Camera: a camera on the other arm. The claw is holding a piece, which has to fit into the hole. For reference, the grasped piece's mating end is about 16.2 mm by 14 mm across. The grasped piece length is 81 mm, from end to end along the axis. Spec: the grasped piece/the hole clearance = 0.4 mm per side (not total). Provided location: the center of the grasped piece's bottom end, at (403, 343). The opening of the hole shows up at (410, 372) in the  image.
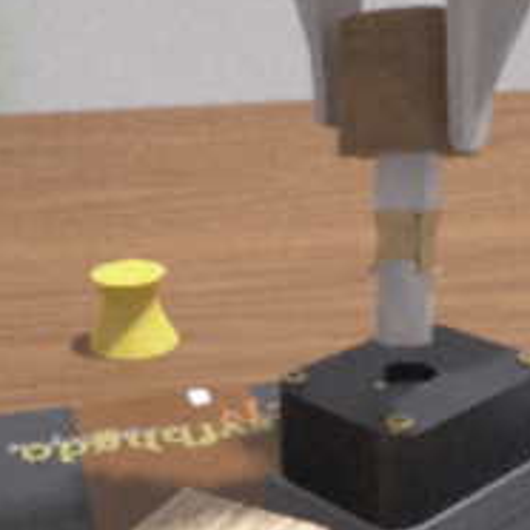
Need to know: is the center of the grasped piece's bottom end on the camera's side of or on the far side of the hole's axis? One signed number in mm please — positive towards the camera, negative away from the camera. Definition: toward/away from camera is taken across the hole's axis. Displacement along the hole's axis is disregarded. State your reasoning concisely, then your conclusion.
Bottom at (403, 343), hole at (410, 372)
Gap along the axis ≈ 11.0 mm
Pushed straight in, it lands at (402, 381)
Its miss has a component of 9.6 px towards the camera
Scale that way ≈ 1.57 px/mm
Offset = 9.6 / 1.57 = 6.1 mm
Final answer: 6.1
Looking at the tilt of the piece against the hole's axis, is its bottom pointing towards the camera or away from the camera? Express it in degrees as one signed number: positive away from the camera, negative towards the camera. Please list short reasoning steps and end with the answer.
If it were straight, the piece would be seen about 67° from end-on
It's seen about 84° from end-on
Its top leans 84 - 67 = 17° away from the camera, so its bottom points towards the camera
Final answer: -17
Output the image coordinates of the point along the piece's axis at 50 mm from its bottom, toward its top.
(407, 147)
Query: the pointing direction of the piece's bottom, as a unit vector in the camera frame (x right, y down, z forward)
[0.00, 0.99, 0.14]
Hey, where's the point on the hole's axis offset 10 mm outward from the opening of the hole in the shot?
(411, 337)
